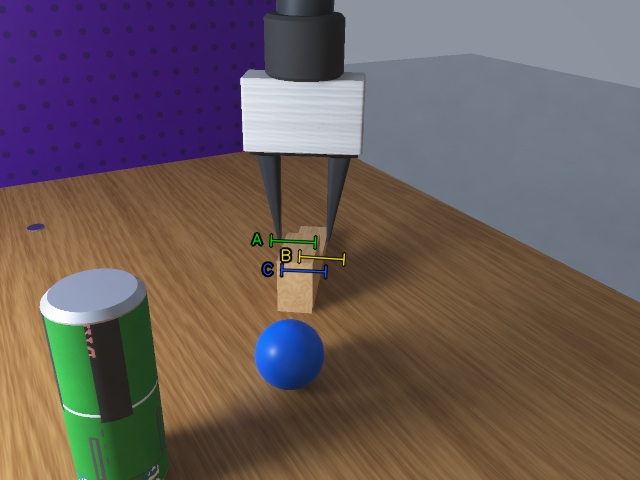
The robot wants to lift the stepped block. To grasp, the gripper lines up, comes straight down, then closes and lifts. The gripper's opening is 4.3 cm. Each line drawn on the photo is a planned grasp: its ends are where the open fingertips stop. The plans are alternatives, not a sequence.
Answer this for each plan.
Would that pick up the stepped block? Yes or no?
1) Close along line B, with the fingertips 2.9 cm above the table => No
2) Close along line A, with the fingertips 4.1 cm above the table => No
